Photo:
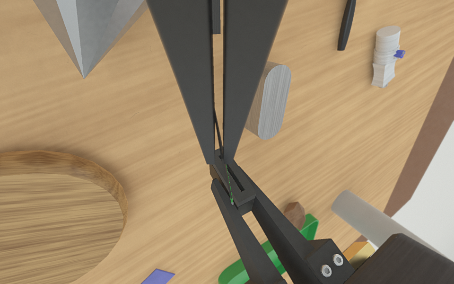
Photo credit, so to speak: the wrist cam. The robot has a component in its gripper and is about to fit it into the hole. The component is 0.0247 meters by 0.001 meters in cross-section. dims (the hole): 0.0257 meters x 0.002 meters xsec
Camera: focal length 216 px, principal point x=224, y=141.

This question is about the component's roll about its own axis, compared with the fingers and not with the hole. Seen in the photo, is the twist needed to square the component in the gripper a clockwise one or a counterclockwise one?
It's a clockwise twist.
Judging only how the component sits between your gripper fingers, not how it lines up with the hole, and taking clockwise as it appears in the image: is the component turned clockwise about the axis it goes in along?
No
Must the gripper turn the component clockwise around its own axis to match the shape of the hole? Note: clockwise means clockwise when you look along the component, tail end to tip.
No
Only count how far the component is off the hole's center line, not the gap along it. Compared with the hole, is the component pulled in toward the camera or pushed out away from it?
Pulled in
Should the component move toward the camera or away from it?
away
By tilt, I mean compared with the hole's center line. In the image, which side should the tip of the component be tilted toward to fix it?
Left
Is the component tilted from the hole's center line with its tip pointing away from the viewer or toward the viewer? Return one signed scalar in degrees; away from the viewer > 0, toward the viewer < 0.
8.6
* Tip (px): x=228, y=181
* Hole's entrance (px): x=230, y=171
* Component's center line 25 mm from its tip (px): x=224, y=160
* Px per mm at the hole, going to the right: 1.8
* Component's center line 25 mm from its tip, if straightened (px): x=230, y=153
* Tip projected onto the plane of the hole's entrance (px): x=228, y=183
